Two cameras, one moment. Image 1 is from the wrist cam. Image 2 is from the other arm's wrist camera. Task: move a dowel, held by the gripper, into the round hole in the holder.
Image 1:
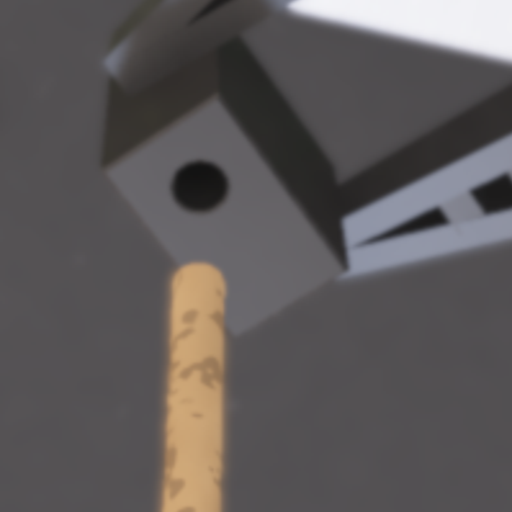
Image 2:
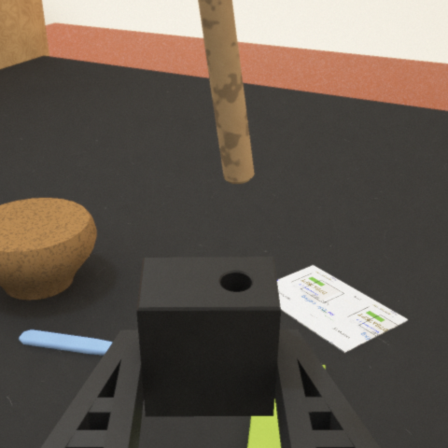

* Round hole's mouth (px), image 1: x=200, y=187
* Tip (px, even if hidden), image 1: x=198, y=279
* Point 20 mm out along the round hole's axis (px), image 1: x=200, y=288
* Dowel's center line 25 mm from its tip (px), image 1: x=192, y=485
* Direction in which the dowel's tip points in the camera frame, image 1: [0.03, -0.68, 0.73]
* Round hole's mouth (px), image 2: x=236, y=280
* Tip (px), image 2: x=239, y=179
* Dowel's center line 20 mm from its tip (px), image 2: x=220, y=39
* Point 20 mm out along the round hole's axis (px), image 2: x=238, y=170
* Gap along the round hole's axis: 18.6 mm
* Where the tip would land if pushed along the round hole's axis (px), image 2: x=237, y=280
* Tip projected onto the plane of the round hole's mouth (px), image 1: x=198, y=186

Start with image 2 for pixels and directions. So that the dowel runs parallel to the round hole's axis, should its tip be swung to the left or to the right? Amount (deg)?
Left, 8°

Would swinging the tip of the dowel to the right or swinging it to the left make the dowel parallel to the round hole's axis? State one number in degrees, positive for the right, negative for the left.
-8

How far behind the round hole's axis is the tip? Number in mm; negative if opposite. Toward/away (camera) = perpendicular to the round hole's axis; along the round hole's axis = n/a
0.1

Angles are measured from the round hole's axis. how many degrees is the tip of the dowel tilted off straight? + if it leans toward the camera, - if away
+7°

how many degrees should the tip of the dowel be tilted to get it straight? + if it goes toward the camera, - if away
-7°

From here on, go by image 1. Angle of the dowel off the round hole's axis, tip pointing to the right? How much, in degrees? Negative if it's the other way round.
1
